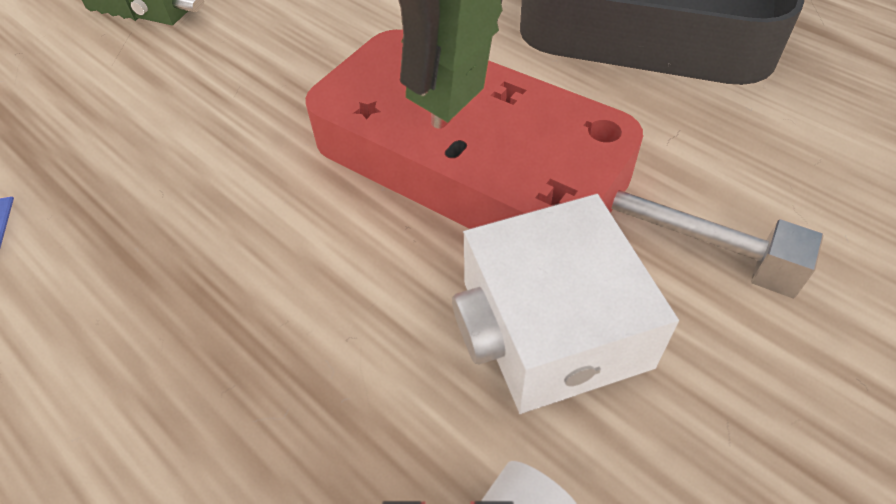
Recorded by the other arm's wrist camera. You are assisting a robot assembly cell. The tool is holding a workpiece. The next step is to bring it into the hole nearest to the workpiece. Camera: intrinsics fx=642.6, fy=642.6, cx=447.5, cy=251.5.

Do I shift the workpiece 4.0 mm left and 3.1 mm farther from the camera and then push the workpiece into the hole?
Not yet. That move goes the wrong way. Tilt the workpiece's tail end 6 degrees left and 5 degrees farther from the camera, pivoting on its leading end. Shift the workpiece 4.0 mm right and 3.1 mm farther from the camera. Then push it straight in.

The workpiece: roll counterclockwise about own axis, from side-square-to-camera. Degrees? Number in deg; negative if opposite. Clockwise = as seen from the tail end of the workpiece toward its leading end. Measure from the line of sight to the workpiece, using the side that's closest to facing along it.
-32

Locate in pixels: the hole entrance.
x=455, y=149

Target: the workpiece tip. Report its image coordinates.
x=442, y=119

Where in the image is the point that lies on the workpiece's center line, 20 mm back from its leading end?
x=447, y=71

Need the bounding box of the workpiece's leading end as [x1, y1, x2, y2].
[431, 110, 453, 128]

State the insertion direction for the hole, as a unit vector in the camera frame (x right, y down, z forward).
[0.03, 0.60, 0.80]

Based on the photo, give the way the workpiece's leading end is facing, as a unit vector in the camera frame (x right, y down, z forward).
[-0.08, 0.54, 0.84]

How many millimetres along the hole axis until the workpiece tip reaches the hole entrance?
16.3 mm

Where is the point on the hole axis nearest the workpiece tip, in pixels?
x=454, y=112

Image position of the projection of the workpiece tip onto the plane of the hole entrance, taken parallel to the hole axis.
x=444, y=156
